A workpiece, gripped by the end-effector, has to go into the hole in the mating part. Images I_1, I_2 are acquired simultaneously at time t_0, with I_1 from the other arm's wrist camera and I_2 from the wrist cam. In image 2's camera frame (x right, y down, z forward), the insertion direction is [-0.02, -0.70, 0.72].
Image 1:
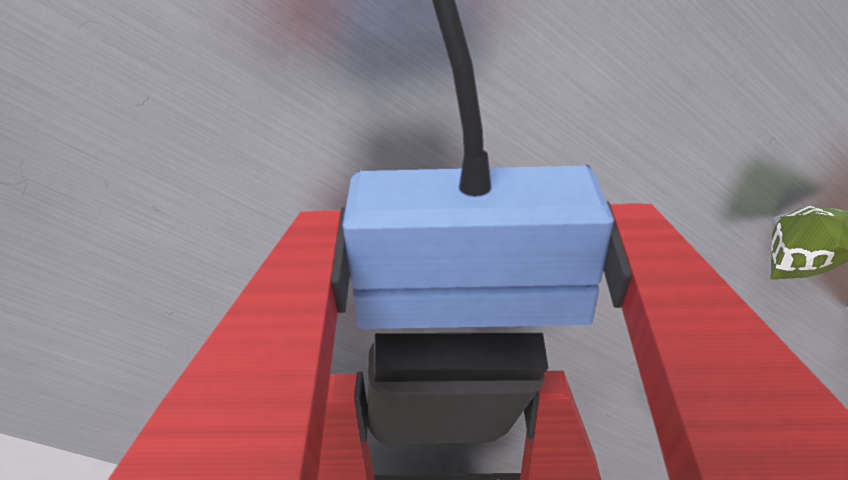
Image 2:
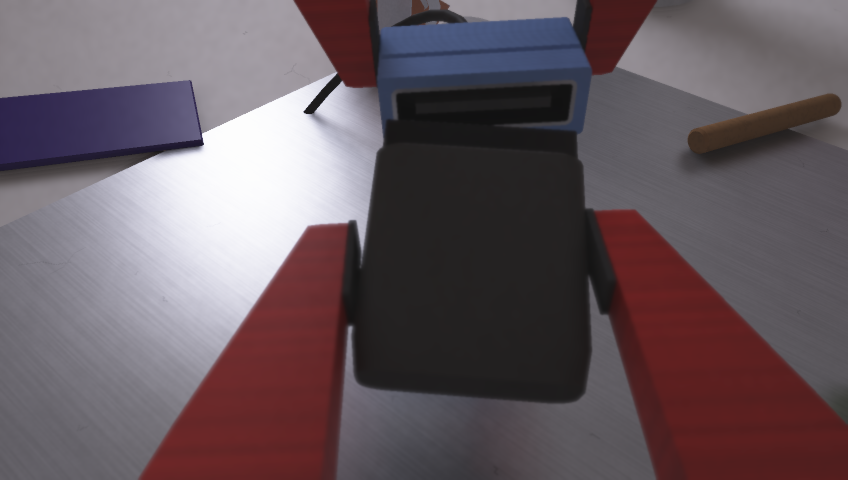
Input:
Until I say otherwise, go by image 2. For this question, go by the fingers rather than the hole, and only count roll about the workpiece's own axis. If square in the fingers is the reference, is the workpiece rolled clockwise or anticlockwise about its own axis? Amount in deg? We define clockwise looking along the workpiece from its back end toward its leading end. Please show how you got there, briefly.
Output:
Across its leading end, its midline runs from (387, 131) to (572, 143)
Square in the fingers, that would run from (387, 133) to (573, 141)
So it's rolled about 2° clockwise
Answer: 2° clockwise
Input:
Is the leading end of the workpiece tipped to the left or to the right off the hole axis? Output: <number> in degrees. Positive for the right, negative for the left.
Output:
9
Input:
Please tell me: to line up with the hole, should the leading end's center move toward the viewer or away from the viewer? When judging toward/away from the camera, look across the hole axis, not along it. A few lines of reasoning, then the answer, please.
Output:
Image 2: leading end at (479, 137), hole at (483, 107)
Image 1: leading end at (461, 350), hole at (472, 296)
Let g be the gap along the axis, d the offset away from image 2's camera, and s the offset to the right in image 2
s ≈ -1.7 mm
In image 2 it looks 5.1 mm out along the axis: 0.53 g + 0.85 d + 0.01 s = 5.1
In image 1 it looks 10.6 mm out along the axis: 0.72 g - 0.69 d + 0.05 s = 10.6
Solving: g = 12.9 mm, d = -2.0 mm
Answer: away
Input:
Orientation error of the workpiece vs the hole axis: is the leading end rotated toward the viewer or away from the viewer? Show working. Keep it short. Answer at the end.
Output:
Leading end at (479, 137)
30 mm back along its center line: (472, 288)
If it were straight, that would be at (496, 253)
The difference has a component of 39.4 px away from the viewer
At about 4.42 px/mm, that's 39.4 / 4.42 = 8.9 mm
Its back end leans asin(8.9 / 30) = 17° that way, so its leading end points toward the viewer
Answer: toward
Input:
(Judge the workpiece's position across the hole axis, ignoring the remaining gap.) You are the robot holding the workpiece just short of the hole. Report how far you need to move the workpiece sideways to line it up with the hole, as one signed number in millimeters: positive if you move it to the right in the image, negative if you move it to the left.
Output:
+1.7 mm
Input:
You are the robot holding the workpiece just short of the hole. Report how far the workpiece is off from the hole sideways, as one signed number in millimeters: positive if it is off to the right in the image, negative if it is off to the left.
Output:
-1.7 mm
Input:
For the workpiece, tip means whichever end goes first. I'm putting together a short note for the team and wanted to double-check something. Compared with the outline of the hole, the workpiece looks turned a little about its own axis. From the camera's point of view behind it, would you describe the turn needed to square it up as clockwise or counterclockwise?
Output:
Counterclockwise
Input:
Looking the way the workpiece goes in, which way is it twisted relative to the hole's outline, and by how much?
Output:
Clockwise, 3°
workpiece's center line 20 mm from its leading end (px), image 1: (449, 385)
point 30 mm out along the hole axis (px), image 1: (469, 397)
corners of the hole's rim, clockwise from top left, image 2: (395, 92), (573, 83), (568, 121), (398, 130)
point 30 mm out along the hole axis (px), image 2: (500, 205)
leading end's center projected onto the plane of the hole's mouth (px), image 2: (473, 100)
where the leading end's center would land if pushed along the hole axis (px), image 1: (461, 303)
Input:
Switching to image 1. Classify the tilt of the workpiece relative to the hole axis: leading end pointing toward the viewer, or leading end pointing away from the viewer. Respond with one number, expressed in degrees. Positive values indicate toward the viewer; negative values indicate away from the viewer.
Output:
18
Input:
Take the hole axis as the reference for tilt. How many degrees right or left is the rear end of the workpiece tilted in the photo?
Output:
8° left.
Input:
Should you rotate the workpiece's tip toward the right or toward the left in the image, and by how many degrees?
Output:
Toward the left, 8°
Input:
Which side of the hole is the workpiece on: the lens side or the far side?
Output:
the lens side
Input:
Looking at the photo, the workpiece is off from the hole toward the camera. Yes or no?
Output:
Yes
